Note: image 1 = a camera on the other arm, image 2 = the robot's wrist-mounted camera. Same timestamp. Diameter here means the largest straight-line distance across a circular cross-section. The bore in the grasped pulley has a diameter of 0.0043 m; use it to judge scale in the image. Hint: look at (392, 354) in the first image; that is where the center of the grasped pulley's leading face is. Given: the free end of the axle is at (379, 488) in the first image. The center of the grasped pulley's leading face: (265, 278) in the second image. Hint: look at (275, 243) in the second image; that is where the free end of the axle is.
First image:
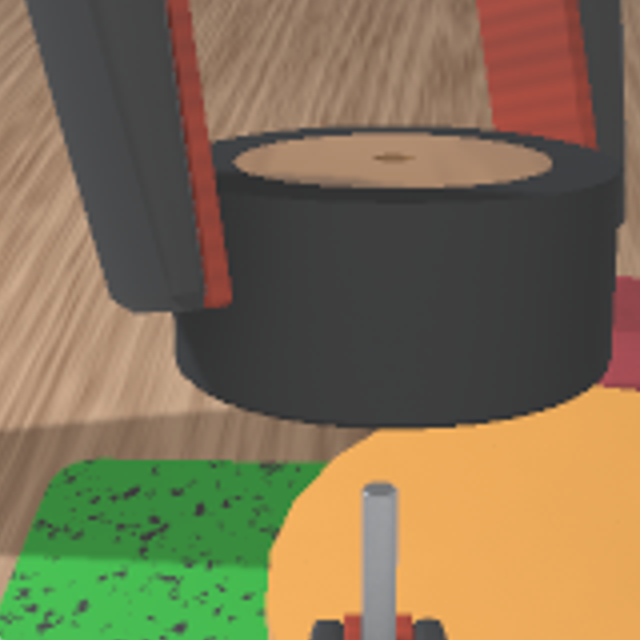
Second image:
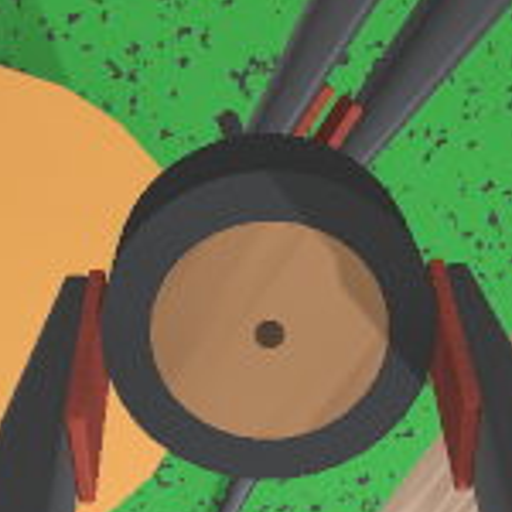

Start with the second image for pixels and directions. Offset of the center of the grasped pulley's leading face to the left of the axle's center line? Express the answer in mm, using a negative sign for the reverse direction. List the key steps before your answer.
Leading end at (265, 278), axle at (275, 243)
Gap along the axis ≈ 14.9 mm
Pushed straight on, it lands at (258, 254)
Its miss has a component of 20.4 px to the left
Scale that way ≈ 5.97 px/mm
Offset = 20.4 / 5.97 = 3.4 mm
So: 3.4

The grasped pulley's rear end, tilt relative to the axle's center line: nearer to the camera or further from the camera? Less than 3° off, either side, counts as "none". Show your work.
If it were straight, the grasped pulley would be seen about 16° from end-on
It's seen about 21° from end-on
Its rear end leans 21 - 16 = 5° further from the camera, so its leading end points nearer to the camera
So: Further

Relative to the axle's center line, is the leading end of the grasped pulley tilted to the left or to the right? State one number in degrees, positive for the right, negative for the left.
5
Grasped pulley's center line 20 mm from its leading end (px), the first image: (393, 173)
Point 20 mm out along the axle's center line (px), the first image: (381, 322)
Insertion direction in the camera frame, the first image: [0.00, 0.86, 0.51]
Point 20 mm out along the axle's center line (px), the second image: (287, 274)
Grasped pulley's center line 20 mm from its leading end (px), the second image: (269, 329)
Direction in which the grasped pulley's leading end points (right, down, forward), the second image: [-0.01, -0.24, 0.97]
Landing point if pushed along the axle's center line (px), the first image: (391, 474)
